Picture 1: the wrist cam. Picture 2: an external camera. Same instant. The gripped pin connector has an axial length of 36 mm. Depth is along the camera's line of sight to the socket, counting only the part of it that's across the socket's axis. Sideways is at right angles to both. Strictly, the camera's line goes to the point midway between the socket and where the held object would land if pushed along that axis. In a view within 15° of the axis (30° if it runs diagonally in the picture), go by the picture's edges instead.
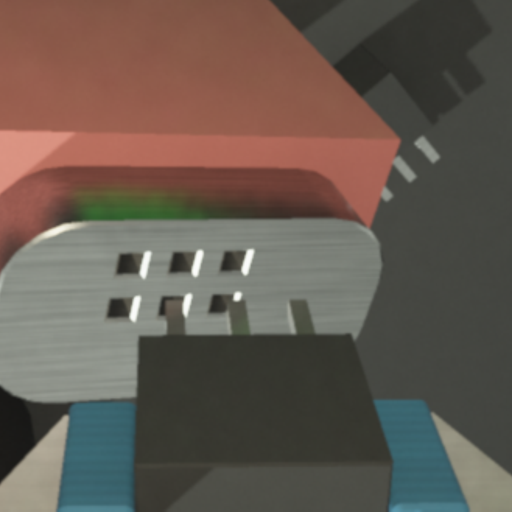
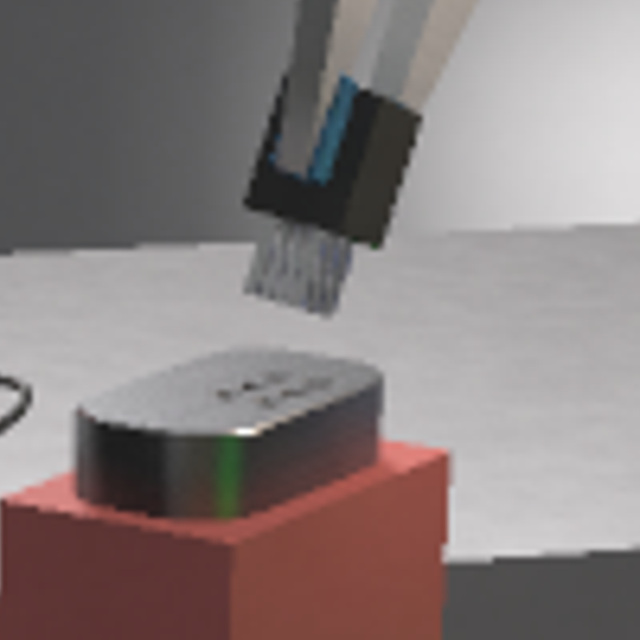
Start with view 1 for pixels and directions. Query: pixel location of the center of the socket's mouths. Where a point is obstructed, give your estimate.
(178, 286)
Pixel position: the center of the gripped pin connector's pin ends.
(235, 334)
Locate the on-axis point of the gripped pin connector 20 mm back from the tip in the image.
(247, 429)
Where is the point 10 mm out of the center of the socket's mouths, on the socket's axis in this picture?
(200, 331)
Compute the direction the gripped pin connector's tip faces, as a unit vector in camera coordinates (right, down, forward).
[0.00, -0.37, 0.93]
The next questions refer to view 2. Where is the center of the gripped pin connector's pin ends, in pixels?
(288, 305)
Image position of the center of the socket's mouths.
(271, 389)
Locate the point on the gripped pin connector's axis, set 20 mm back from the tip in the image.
(325, 188)
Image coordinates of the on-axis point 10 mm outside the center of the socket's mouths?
(273, 330)
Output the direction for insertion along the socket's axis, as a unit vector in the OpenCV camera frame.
[0.00, 0.95, 0.31]
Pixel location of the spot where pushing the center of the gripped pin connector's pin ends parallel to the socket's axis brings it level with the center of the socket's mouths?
(284, 395)
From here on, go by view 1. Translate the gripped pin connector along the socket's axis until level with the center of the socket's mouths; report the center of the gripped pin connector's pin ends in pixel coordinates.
(199, 264)
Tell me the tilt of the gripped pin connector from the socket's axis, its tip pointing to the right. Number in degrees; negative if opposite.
11
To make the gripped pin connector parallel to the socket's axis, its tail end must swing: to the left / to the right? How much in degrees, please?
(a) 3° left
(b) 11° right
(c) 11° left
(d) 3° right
b
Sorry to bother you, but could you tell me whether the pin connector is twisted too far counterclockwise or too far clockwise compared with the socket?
Counterclockwise
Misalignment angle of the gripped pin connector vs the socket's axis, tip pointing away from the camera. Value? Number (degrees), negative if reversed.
16
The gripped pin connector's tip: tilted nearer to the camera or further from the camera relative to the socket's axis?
further
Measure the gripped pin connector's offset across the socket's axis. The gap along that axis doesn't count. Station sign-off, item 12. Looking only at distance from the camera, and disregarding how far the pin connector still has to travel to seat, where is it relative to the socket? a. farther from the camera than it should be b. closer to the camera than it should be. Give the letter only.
b
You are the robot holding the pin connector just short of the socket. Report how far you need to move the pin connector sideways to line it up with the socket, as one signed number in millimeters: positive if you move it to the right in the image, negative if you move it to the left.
-4 mm
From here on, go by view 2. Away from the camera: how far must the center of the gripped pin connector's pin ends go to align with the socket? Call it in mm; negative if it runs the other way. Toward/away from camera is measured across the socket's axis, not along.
4
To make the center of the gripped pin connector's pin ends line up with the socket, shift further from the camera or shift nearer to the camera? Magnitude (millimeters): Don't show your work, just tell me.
4 mm further
